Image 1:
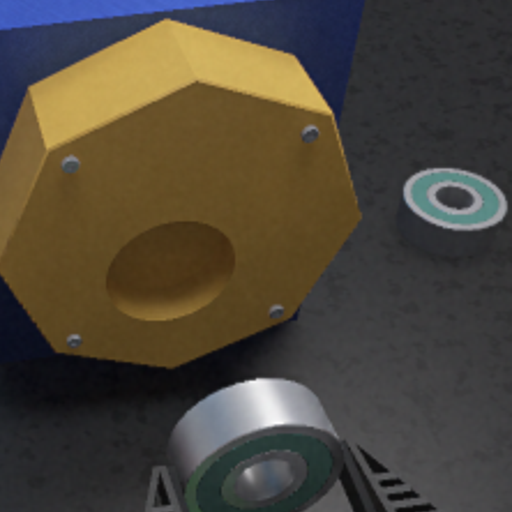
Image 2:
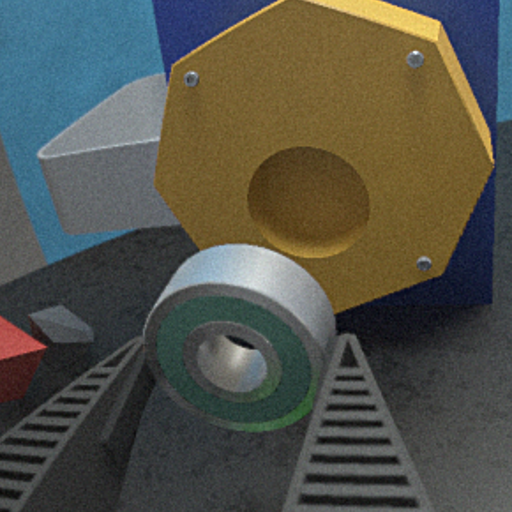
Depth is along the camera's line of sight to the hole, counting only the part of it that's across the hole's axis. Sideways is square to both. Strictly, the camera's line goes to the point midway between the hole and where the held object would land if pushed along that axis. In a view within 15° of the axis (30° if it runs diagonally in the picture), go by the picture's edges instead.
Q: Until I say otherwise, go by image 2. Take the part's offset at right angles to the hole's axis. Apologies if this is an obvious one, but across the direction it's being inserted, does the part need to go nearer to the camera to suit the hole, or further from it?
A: further

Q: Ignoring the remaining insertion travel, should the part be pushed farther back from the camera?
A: Yes.

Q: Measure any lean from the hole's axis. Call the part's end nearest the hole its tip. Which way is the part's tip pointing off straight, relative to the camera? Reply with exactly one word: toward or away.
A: away

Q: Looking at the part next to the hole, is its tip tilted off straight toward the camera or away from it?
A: Its tip is tilted off away from the camera.
